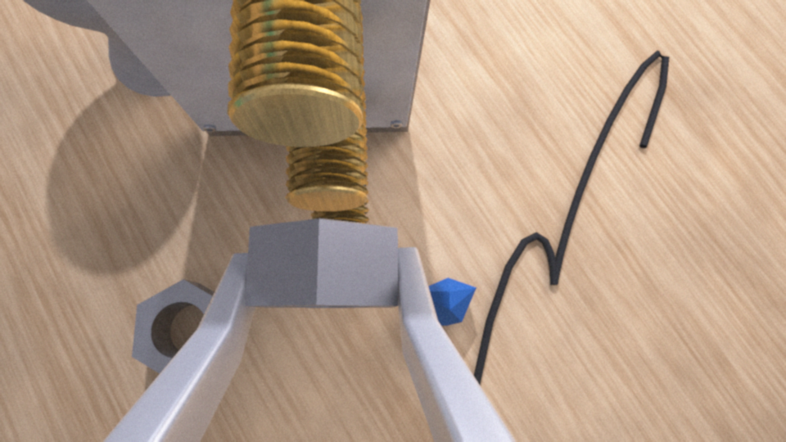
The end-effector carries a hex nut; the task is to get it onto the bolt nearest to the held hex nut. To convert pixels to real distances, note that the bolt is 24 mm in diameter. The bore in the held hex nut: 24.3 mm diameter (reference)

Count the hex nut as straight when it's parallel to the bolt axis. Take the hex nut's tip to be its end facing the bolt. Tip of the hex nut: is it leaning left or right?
Right.
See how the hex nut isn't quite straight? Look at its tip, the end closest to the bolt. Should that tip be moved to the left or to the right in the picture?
Left
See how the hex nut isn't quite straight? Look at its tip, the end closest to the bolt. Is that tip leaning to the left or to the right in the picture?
Right
